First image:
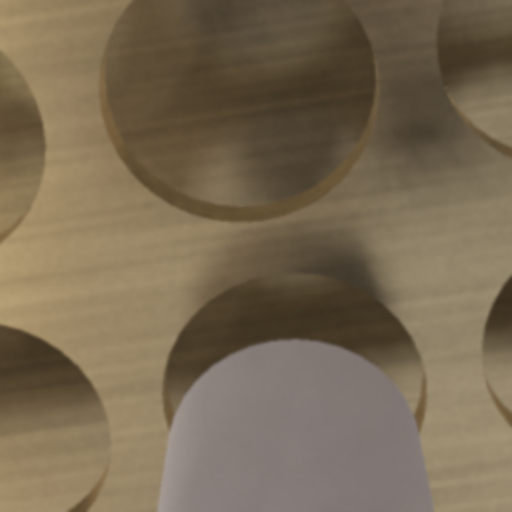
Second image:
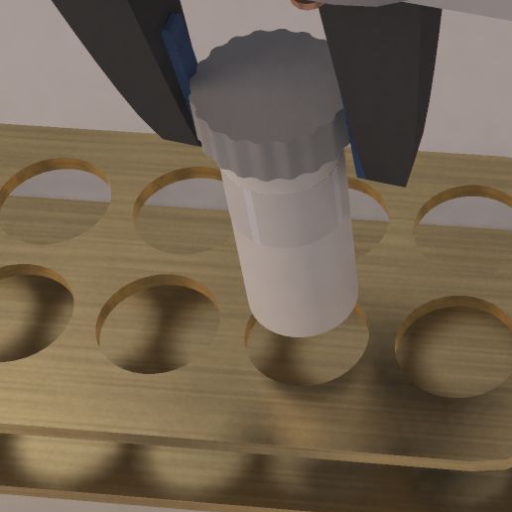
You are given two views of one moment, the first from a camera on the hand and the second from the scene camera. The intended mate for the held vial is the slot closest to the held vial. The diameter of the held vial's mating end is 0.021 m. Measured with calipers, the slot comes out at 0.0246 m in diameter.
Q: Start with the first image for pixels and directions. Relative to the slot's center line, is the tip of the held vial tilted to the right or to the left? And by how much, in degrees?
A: 0°

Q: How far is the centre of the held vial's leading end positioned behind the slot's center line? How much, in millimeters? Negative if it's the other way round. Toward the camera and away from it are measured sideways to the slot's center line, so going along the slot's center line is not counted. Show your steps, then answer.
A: The first image: tip at x=294, y=447, slot at x=294, y=395
The second image: tip at x=303, y=295, slot at x=306, y=333
Let g be the gap along the axis, d the offset away from the first image's camera, and s the offset to the right in the first image
s ≈ -0.1 mm
In the first image it looks 4.1 mm out along the axis: 0.53 g + 0.85 d = 4.1
In the second image it looks 7.3 mm out along the axis: 0.6 g - 0.72 d - 0.35 s = 7.3
Solving: g = 10.2 mm, d = -1.6 mm
Answer: -1.6
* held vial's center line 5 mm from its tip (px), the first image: x=294, y=486
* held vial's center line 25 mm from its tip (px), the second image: x=290, y=209
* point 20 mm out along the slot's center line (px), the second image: x=296, y=270
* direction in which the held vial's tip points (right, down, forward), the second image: [0.01, 0.61, 0.79]
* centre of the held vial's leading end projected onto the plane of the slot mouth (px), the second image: x=309, y=327
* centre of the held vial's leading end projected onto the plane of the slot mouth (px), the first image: x=293, y=380
